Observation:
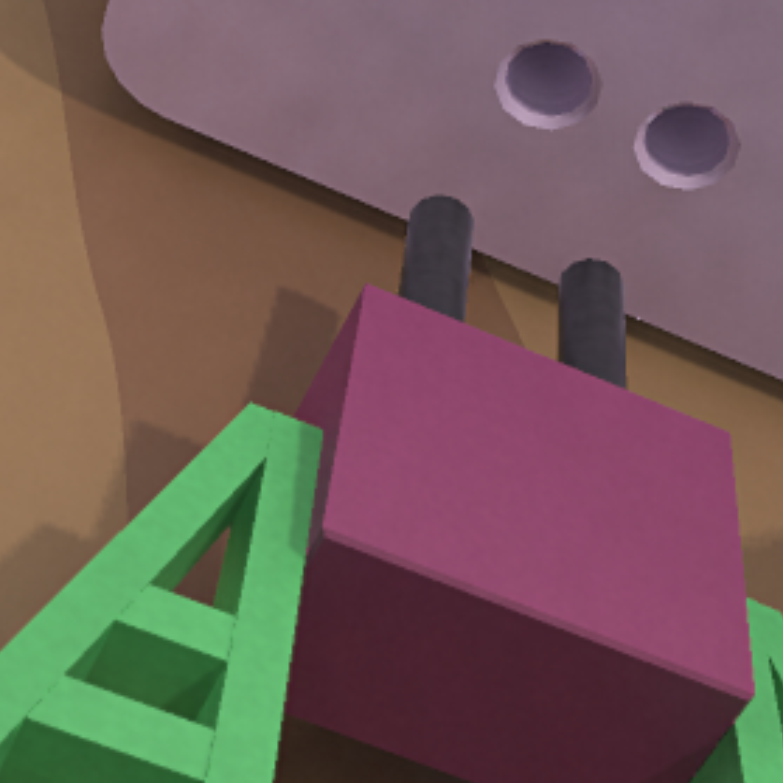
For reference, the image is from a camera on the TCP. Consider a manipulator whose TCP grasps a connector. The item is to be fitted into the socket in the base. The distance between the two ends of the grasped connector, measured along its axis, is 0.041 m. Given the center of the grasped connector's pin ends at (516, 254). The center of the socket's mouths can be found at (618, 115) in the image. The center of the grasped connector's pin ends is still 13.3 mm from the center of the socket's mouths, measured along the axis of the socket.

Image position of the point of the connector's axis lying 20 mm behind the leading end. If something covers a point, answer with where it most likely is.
(505, 437)
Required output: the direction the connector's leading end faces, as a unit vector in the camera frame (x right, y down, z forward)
[0.04, -0.44, 0.90]
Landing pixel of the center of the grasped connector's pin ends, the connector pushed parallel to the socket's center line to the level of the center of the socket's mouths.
(526, 149)
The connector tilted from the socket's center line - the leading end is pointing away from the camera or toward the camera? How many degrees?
away, 3°
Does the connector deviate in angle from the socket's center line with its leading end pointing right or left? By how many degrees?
left, 1°
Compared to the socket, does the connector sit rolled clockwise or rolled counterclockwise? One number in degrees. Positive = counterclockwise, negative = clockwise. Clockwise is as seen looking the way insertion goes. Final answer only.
1
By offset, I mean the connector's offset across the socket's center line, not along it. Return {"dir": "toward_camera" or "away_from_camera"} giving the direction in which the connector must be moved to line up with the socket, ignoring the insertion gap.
{"dir": "toward_camera"}
